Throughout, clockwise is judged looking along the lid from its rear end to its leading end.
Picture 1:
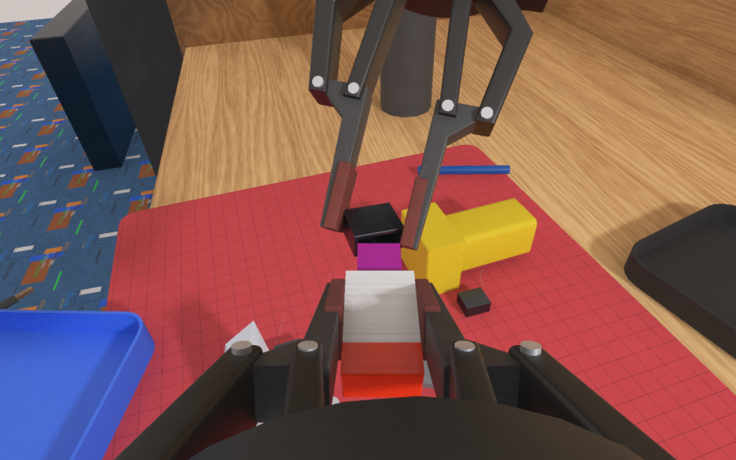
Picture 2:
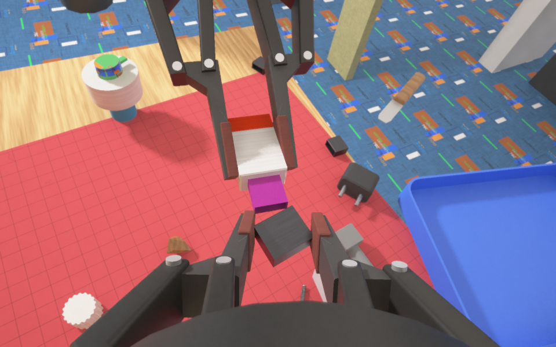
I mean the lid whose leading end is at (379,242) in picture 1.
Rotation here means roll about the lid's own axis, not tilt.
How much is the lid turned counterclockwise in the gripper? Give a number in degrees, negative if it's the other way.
-3
